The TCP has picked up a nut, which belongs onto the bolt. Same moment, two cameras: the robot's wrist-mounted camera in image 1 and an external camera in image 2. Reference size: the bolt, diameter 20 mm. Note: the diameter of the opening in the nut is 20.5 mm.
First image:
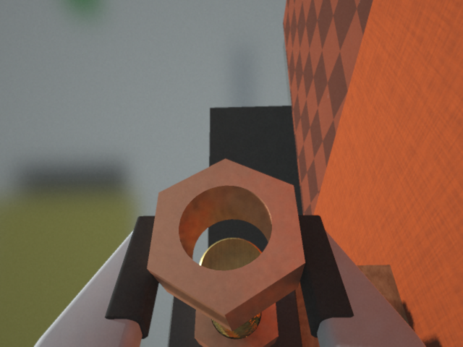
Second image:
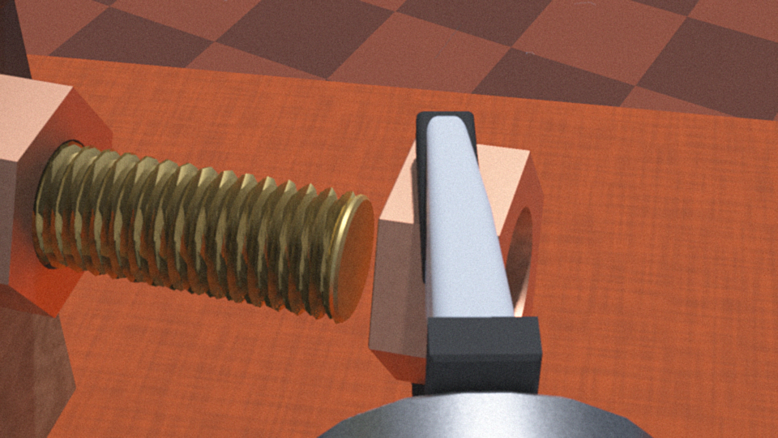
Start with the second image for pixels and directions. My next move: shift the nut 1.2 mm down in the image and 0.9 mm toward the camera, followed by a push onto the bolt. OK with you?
Not yet. Tilt the nut's tail end 2 deg down in the image and 2 deg away from the camera, pivoting on its leading end. Then make that move, and push it straight on.
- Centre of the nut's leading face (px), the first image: [231, 254]
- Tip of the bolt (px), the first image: [233, 268]
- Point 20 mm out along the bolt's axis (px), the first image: [230, 238]
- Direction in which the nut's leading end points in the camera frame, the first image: [0.08, 0.59, 0.80]
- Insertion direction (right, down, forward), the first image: [0.03, 0.59, 0.80]
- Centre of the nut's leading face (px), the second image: [404, 260]
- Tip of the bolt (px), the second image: [356, 259]
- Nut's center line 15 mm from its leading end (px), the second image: [503, 274]
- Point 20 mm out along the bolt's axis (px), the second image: [488, 284]
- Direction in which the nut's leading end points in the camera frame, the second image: [-0.96, -0.14, 0.26]
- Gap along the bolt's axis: 6.9 mm
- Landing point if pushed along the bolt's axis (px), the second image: [359, 251]
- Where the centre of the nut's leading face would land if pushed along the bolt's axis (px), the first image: [232, 263]
